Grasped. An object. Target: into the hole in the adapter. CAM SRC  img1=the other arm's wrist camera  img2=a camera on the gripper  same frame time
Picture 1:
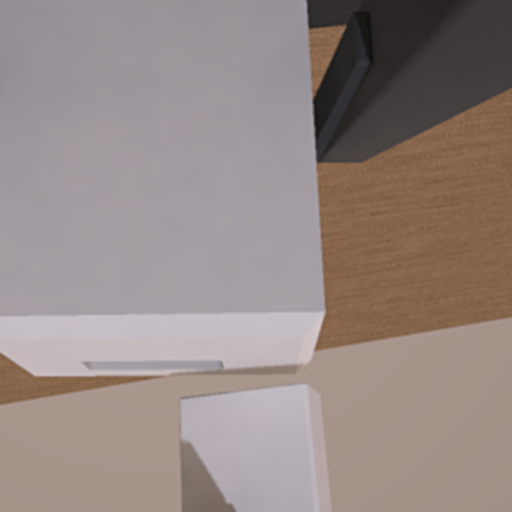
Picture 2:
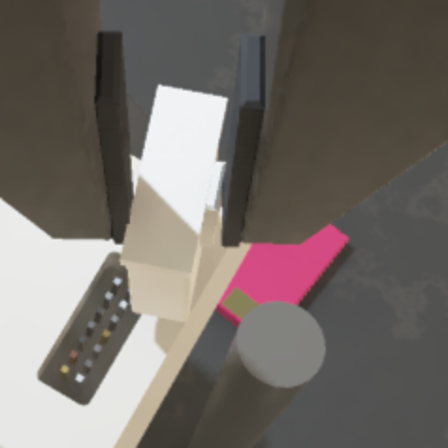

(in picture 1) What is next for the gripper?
Swing the object's back end 7 degrees farther from the camera, pivoting on its leading end. Roll it 18 degrees clockwise, as seen from its back end. Move the object 1.20 cm left and 0.21 cm closer to the camera. Then push it straight in.
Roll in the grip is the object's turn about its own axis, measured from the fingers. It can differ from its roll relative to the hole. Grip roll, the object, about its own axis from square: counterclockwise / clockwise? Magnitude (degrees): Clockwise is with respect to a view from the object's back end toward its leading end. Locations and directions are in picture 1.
10 degrees clockwise
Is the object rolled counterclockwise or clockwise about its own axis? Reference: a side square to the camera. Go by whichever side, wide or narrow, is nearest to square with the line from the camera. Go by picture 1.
counterclockwise
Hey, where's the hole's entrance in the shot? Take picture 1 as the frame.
x=153, y=365
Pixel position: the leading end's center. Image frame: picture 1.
x=248, y=395
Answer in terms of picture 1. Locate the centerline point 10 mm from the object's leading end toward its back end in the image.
x=253, y=477
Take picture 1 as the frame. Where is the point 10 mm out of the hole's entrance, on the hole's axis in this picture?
x=152, y=448
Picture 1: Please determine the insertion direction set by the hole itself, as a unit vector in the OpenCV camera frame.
[0.01, -0.93, 0.38]
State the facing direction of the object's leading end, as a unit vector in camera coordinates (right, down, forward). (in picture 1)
[-0.01, -0.87, 0.48]
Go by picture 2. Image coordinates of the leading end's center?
x=173, y=247
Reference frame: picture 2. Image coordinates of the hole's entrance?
x=99, y=327
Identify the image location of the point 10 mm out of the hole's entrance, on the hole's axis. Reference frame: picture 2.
x=102, y=314
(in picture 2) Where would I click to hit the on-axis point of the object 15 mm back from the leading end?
x=174, y=206
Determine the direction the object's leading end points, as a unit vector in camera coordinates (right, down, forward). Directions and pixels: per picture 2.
[0.00, 0.33, 0.94]
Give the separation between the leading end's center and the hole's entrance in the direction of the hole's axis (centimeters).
0.34
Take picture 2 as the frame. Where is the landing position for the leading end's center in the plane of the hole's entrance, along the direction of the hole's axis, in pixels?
x=170, y=253
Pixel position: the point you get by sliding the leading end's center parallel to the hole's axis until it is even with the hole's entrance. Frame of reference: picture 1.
x=248, y=368
